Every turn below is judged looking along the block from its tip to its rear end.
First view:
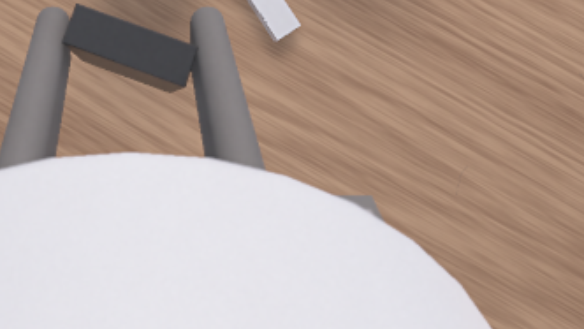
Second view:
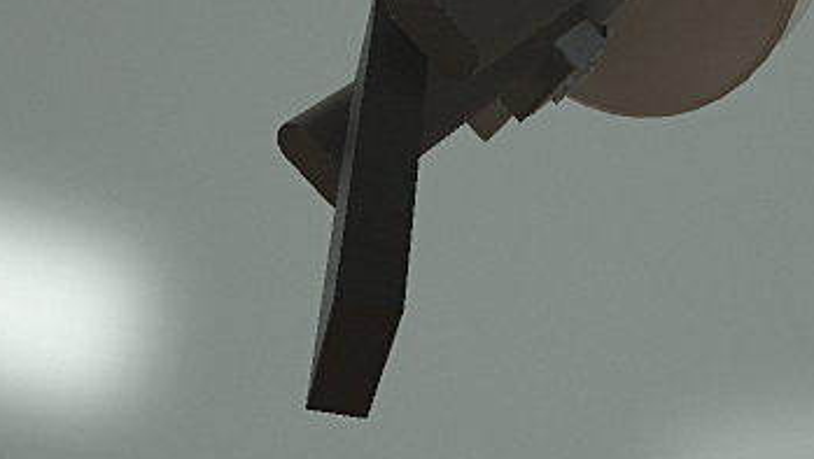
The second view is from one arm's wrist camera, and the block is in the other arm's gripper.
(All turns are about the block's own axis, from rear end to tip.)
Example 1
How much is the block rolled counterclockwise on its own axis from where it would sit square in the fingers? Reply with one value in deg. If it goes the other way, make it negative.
19.6
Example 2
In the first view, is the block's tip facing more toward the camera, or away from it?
away
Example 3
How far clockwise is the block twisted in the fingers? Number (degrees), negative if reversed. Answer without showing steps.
-19.6
